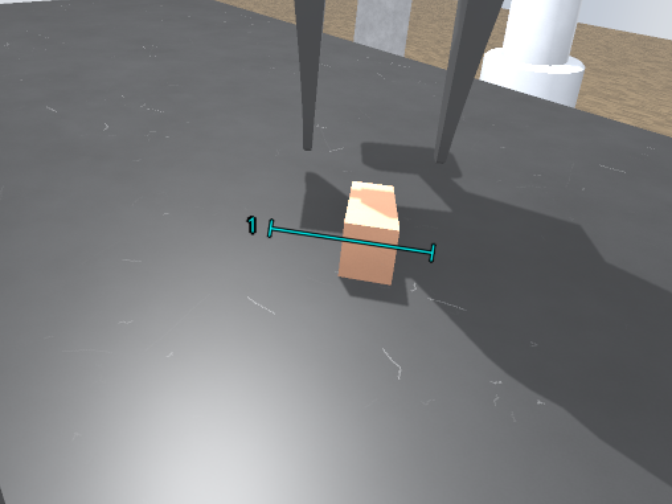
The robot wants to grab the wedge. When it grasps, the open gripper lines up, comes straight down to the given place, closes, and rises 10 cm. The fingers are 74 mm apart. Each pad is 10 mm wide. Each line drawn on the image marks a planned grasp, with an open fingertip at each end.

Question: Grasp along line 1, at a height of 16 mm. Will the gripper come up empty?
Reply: No
